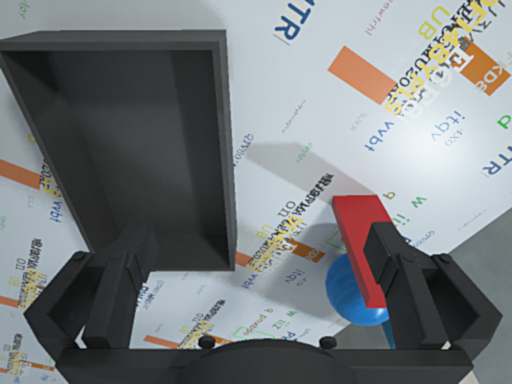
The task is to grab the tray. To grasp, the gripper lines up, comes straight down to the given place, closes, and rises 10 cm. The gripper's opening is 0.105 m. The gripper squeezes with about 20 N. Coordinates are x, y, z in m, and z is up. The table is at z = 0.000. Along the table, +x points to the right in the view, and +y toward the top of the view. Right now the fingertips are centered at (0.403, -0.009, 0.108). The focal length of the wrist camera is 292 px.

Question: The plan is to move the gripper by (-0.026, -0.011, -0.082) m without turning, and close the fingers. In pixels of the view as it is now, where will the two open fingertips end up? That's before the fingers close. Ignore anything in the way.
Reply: (153, 168) and (294, 170)

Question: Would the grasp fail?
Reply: No

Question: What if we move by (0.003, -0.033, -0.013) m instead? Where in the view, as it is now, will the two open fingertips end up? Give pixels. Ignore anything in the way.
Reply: (177, 259) and (352, 260)

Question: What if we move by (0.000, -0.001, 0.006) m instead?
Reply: (152, 245) and (370, 247)

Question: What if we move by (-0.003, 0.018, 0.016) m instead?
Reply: (129, 231) and (382, 233)
